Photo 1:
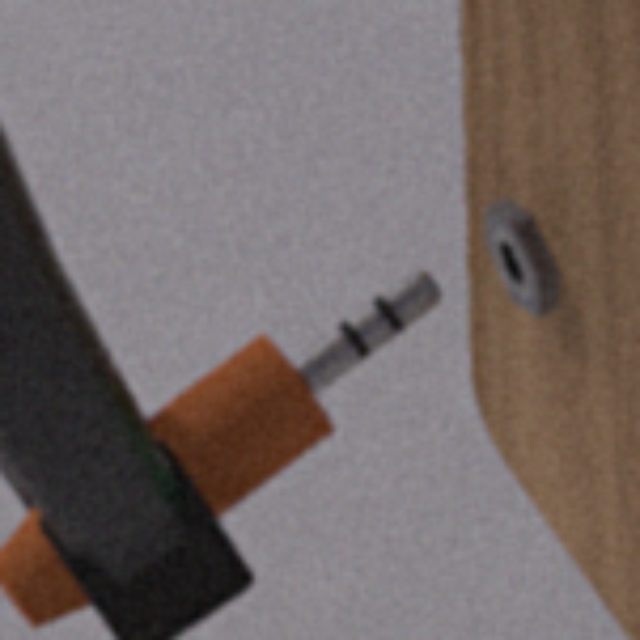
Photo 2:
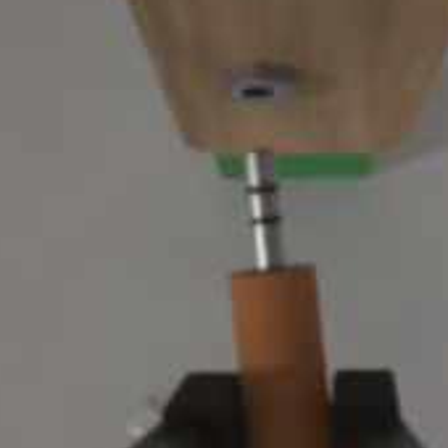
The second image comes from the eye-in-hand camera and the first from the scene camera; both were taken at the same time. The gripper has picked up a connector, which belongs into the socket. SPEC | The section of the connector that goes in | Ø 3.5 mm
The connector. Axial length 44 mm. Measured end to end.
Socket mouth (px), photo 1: [511, 263]
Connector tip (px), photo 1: [433, 281]
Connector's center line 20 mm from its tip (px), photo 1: [239, 426]
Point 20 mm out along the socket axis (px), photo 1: [299, 358]
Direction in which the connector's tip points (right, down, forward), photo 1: [0.80, -0.59, 0.10]
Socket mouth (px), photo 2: [257, 92]
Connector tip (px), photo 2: [258, 148]
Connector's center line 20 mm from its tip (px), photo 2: [277, 321]
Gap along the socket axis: 0.0075 m
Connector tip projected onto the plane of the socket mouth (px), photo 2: [258, 85]
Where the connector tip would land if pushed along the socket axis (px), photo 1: [512, 246]
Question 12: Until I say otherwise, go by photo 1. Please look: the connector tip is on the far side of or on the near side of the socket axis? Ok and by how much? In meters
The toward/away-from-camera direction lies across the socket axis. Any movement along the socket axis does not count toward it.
0.0020 m to the near side
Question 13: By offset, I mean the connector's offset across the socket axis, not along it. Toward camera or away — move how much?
2.0 mm away from the camera.
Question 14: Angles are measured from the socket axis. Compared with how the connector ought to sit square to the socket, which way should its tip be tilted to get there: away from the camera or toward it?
Away from the camera
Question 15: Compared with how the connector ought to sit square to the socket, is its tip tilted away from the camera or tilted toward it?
Toward it
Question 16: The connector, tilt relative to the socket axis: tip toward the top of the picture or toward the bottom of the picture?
Up
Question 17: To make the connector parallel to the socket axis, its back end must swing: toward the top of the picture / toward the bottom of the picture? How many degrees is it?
12.6° up
